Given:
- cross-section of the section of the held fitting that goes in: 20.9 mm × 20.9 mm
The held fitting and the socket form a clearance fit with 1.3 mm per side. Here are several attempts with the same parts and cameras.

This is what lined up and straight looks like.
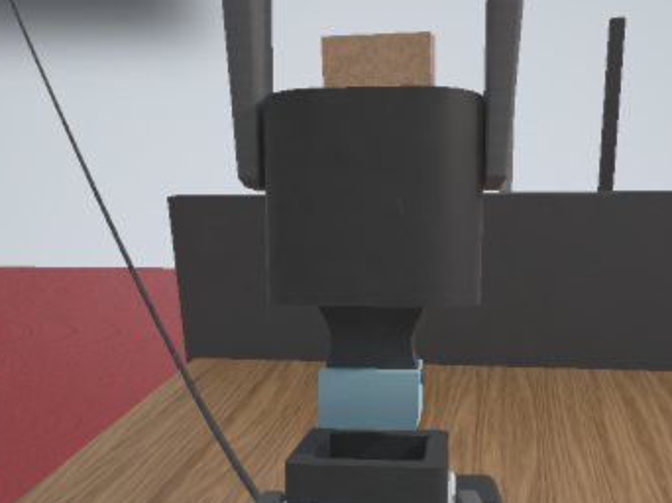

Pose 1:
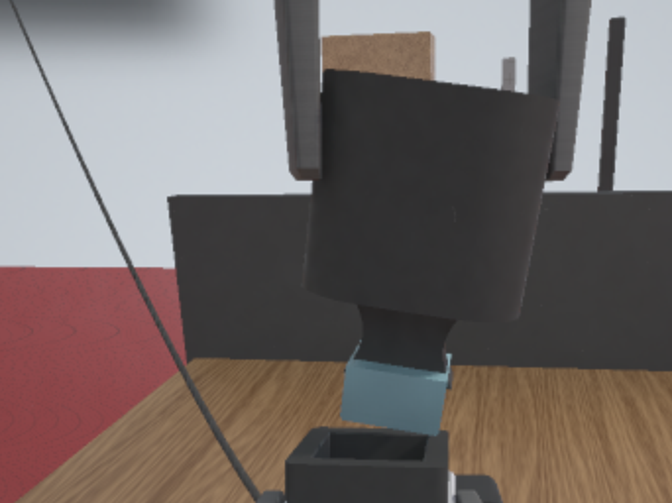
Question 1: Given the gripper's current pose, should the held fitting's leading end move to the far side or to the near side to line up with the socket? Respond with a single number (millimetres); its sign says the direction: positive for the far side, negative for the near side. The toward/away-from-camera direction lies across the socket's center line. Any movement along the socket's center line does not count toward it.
+0.9

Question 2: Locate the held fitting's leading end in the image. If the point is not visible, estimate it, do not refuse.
[393, 411]

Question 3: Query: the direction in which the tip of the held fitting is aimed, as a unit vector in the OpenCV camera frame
[-0.13, 0.94, 0.31]

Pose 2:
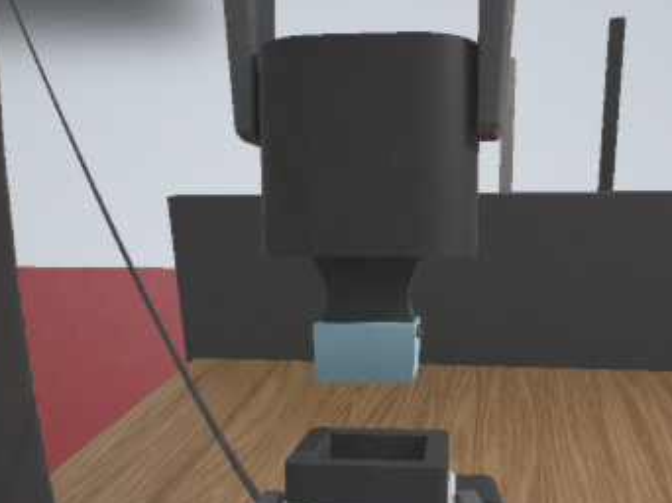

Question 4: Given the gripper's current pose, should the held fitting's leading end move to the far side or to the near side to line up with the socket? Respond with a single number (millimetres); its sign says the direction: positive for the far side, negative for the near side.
-0.7

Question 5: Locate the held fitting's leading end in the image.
[369, 375]

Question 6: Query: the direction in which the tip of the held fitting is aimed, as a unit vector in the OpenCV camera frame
[0.00, 0.99, 0.15]

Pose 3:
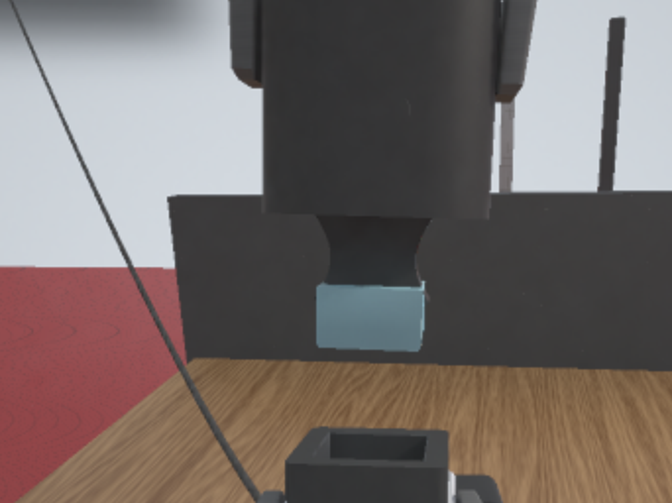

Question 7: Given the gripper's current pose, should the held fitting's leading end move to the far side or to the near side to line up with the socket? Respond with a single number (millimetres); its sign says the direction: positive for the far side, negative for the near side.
+5.6

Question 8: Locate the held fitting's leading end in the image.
[372, 341]

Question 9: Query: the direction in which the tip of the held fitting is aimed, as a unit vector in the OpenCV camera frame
[-0.03, 0.98, 0.21]

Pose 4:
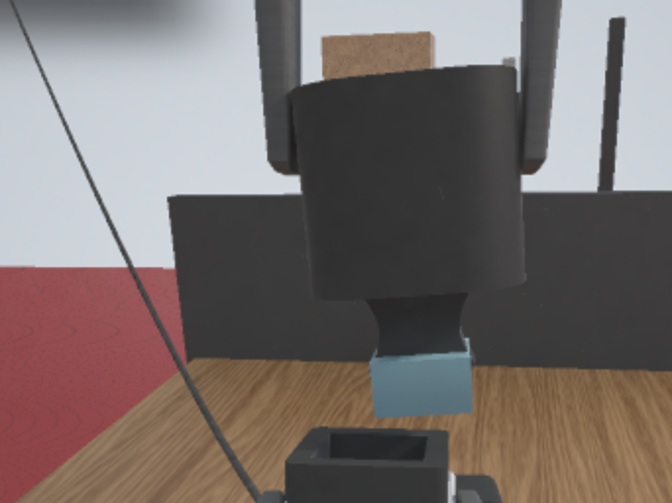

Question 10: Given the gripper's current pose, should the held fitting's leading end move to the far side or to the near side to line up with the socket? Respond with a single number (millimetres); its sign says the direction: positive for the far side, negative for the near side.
-1.8

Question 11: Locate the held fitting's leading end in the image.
[425, 403]

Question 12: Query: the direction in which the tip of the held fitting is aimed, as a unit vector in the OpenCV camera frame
[0.08, 0.97, 0.22]

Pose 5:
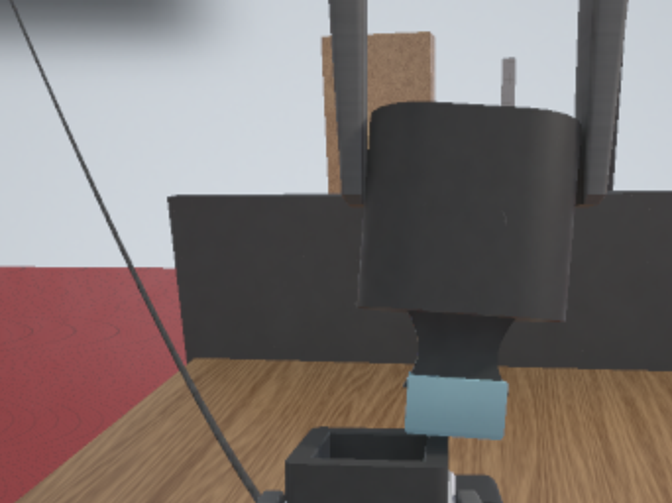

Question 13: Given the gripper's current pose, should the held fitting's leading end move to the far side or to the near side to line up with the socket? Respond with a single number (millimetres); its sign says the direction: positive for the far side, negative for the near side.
-1.2

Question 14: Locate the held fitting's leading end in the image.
[450, 430]

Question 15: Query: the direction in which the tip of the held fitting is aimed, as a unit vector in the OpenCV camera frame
[-0.07, 1.00, 0.05]

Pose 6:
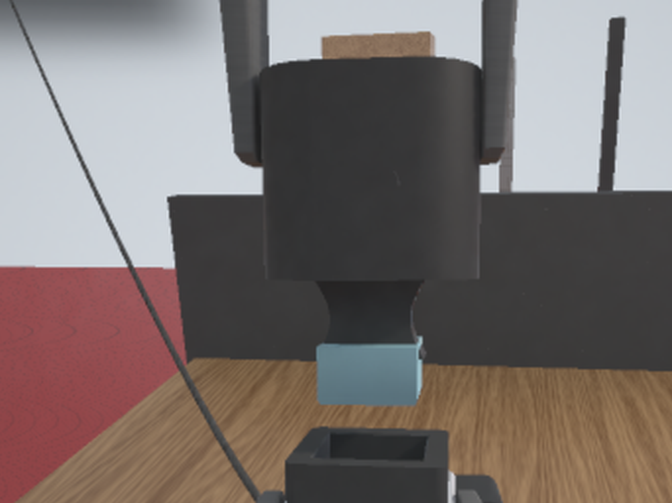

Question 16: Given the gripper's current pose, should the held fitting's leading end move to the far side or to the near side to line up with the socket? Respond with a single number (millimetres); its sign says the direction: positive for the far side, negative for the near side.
+0.1

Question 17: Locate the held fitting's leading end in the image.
[372, 396]

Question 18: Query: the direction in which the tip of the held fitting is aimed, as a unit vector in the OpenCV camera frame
[0.00, 0.99, 0.15]

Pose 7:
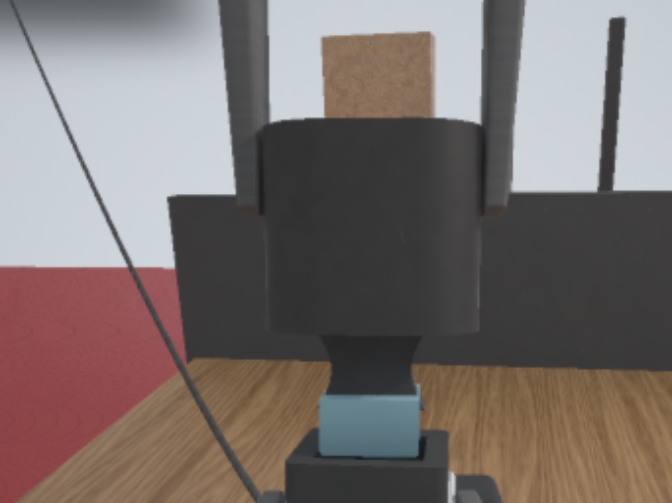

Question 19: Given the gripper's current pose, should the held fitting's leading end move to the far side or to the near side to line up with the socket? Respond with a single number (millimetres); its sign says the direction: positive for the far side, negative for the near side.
+0.2

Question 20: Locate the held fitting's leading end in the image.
[372, 444]

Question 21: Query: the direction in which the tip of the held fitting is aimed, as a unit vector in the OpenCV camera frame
[0.00, 0.99, 0.15]
